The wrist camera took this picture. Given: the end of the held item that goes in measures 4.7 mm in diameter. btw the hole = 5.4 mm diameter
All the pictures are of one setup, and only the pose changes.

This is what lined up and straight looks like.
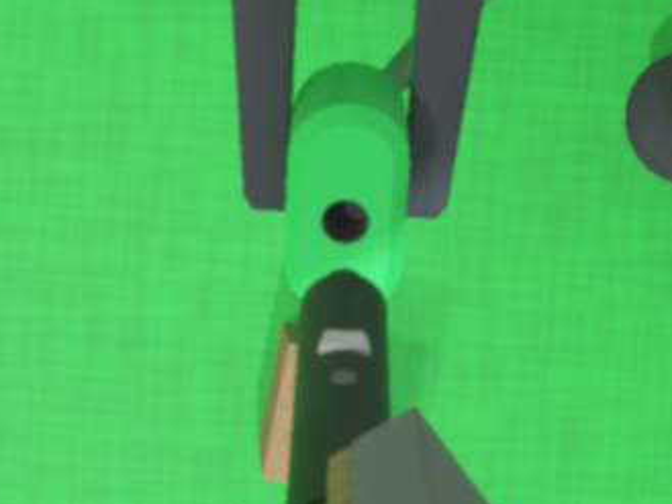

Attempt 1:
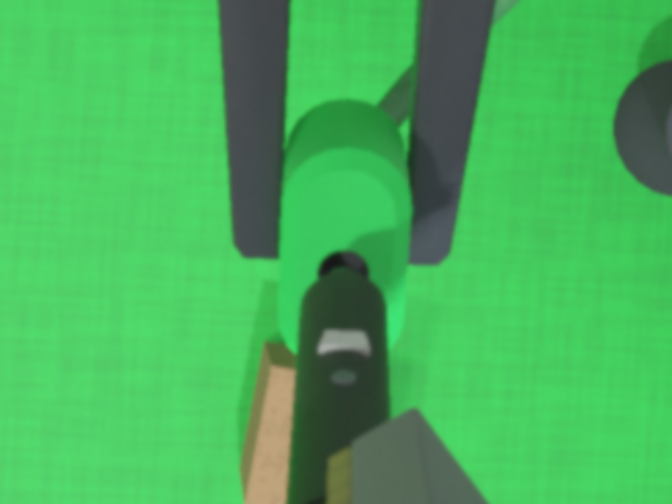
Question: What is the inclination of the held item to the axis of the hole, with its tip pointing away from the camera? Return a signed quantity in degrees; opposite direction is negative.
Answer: 0

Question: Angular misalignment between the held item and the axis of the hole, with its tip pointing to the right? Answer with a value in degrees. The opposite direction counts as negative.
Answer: +1
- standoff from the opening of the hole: 0.3 cm

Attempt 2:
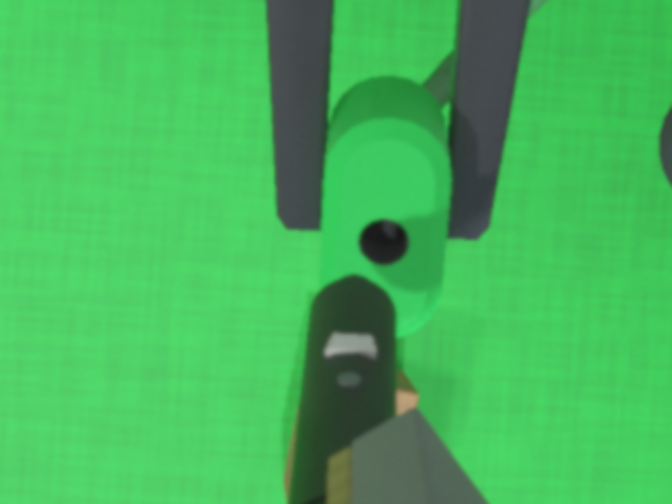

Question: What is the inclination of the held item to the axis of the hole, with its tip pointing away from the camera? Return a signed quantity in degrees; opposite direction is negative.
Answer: 0

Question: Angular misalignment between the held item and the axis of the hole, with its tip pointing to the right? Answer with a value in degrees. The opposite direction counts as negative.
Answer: +1
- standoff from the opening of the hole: 0.8 cm

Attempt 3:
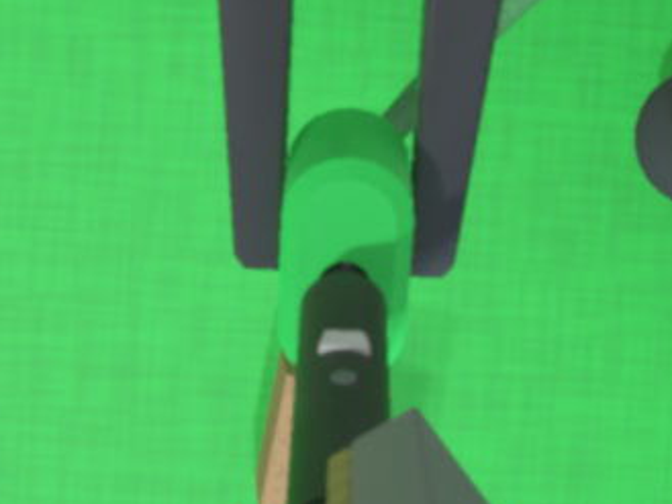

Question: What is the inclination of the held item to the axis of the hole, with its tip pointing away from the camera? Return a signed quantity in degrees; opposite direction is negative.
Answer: 0

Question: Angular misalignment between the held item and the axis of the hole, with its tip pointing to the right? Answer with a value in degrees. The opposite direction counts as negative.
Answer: 0
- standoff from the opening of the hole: 0.0 cm

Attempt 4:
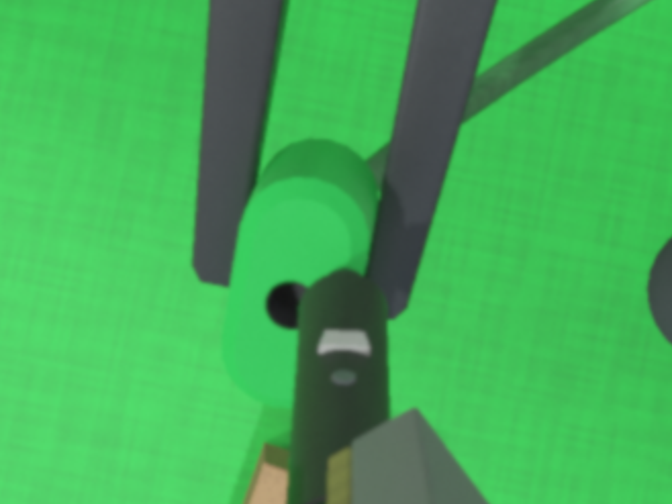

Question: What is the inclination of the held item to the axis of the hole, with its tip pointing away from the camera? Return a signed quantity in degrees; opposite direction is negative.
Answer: -4

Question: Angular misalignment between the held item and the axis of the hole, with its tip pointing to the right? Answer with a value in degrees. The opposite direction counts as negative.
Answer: -6
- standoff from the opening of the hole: 0.0 cm

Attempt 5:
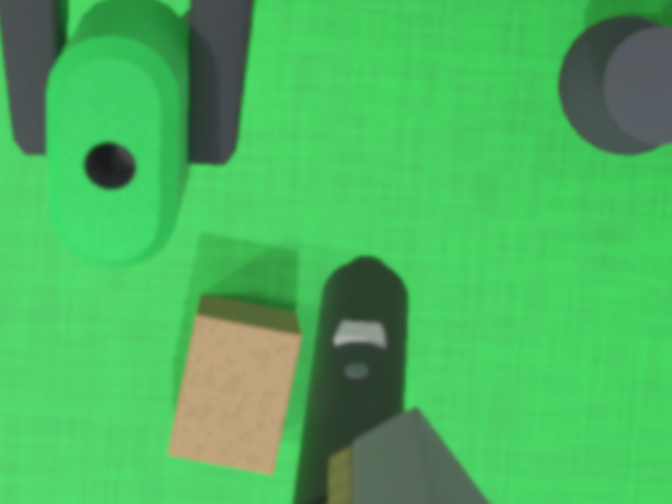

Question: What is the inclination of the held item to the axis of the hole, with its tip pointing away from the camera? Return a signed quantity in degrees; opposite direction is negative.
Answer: -2

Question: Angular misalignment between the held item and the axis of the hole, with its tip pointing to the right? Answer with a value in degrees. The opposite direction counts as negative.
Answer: +2
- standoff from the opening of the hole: 0.3 cm

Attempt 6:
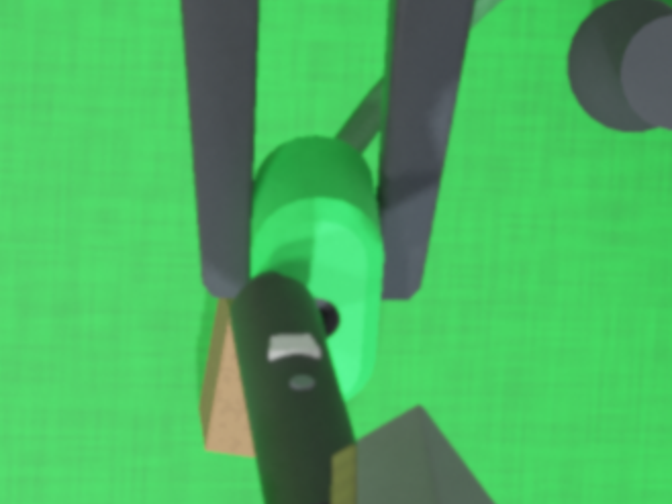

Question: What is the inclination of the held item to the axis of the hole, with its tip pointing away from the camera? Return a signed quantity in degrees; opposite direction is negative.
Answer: +4

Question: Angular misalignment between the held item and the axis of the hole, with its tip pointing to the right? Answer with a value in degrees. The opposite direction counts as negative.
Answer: -6
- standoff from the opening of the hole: 0.1 cm

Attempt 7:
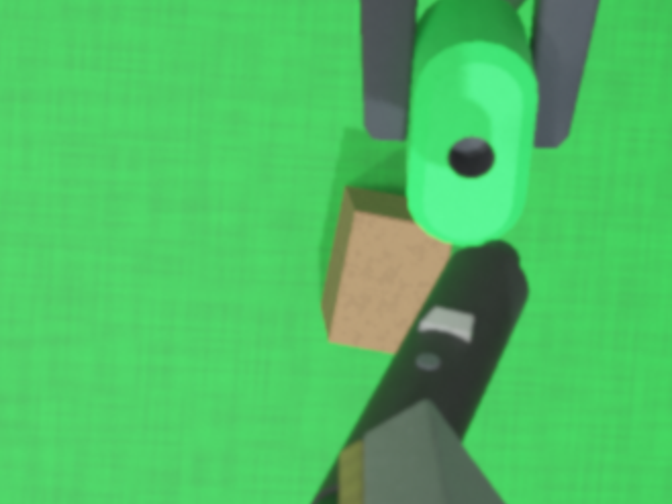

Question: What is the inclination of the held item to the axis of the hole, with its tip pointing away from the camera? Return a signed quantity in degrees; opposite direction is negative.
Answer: +4

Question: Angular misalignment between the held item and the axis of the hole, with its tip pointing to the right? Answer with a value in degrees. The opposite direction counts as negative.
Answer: +18
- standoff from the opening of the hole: 2.0 cm
